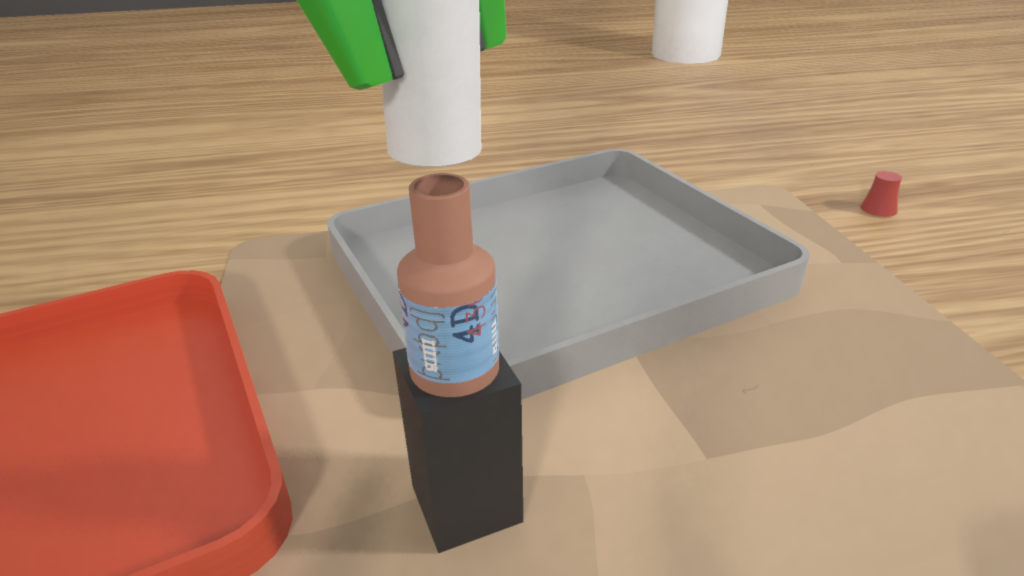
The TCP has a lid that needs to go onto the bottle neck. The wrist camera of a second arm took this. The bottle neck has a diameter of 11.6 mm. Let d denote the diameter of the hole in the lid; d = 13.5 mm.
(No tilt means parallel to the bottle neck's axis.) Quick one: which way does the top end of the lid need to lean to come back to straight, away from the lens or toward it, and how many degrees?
Toward the lens, 2°
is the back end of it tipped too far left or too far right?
right
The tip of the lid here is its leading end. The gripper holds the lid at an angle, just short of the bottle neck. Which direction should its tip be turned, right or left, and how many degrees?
Right, 2 degrees
